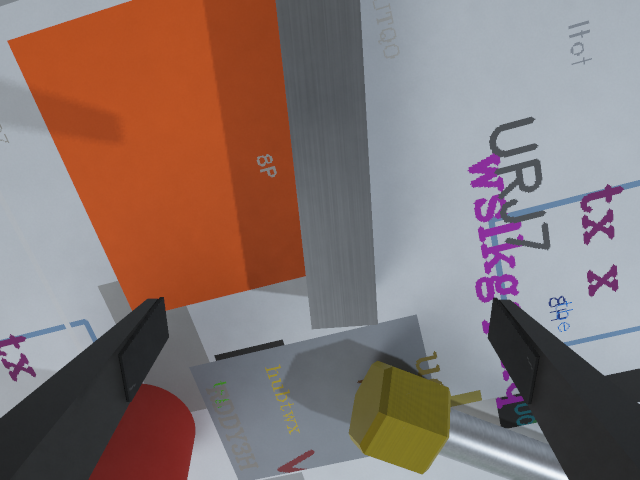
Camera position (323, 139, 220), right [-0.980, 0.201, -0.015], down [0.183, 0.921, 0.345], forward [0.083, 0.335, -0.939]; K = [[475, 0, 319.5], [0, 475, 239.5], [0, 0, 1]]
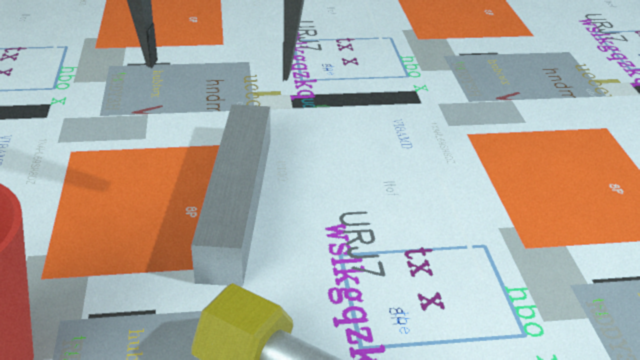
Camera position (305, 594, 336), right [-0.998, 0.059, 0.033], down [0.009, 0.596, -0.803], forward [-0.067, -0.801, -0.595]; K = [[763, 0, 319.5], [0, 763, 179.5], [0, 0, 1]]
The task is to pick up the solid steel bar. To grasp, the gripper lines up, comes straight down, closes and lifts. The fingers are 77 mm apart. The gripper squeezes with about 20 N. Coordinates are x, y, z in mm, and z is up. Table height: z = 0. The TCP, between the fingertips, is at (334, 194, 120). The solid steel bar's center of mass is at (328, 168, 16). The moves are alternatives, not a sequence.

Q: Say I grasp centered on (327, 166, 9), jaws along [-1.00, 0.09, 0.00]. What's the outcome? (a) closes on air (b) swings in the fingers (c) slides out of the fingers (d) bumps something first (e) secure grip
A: e

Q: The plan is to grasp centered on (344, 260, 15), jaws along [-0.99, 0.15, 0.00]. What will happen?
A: The fingers miss it, and close on air.

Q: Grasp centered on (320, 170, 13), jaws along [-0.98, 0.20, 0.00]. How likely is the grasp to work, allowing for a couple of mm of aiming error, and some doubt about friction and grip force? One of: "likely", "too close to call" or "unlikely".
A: likely

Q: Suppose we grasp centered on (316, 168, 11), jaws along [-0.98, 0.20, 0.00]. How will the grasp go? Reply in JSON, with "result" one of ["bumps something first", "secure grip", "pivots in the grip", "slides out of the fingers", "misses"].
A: {"result": "secure grip"}

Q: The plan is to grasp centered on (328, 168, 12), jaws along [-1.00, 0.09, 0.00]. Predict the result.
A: It's held firmly, and lifts cleanly.

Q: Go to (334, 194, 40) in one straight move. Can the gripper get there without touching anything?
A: Yes
